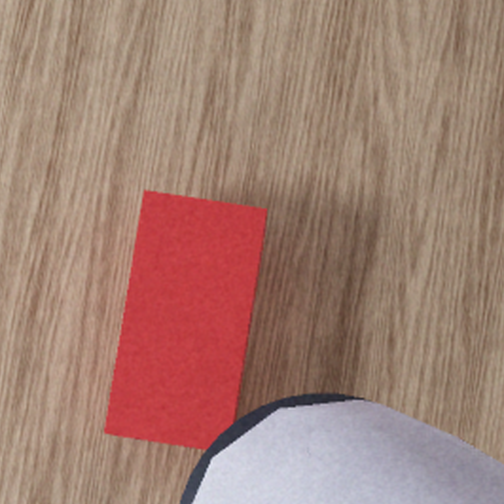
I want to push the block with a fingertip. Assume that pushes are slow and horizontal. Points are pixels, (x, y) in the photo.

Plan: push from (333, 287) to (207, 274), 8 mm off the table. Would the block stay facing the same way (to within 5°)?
No.
